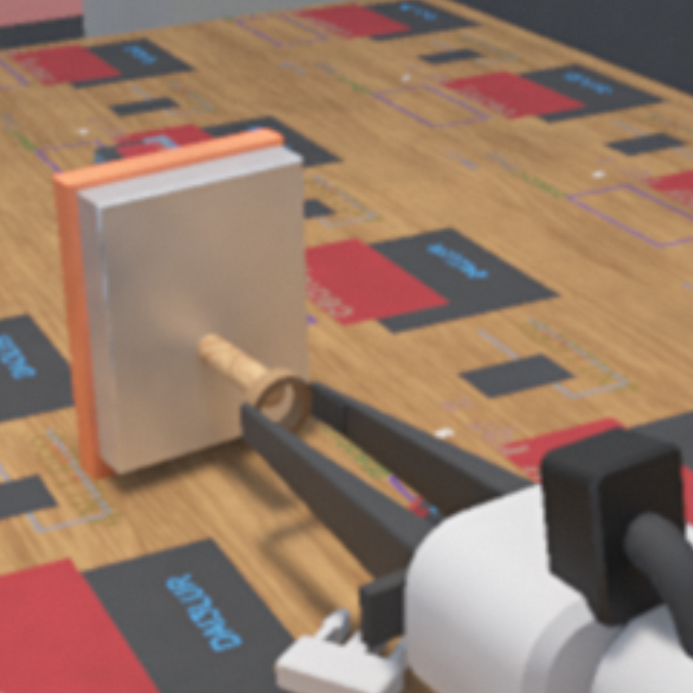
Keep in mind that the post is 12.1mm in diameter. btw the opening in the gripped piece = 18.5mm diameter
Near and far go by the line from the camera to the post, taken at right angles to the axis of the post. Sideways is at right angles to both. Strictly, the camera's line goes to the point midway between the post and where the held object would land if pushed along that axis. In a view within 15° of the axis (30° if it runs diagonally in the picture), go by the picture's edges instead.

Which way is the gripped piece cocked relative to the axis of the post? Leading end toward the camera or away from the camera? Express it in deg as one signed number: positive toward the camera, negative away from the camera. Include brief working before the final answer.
If it were straight, the gripped piece would be seen about 39° from end-on
It's seen about 42° from end-on
Its rear end leans 42 - 39 = 3° away from the camera, so its leading end points toward the camera
Final answer: 3

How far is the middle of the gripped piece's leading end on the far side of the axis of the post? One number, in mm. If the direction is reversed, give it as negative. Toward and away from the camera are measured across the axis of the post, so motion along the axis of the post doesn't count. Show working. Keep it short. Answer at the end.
Leading end at (271, 401), post at (272, 392)
Gap along the axis ≈ 9.5 mm
Pushed straight on, it lands at (258, 391)
Its miss has a component of 12.3 px toward the camera
Scale that way ≈ 2.13 px/mm
Offset = 12.3 / 2.13 = 5.8 mm
Final answer: -5.8
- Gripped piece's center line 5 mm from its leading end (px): (279, 406)
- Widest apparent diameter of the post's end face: 33 px
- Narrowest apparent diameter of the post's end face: 25 px
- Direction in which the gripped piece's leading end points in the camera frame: [-0.55, -0.36, 0.76]
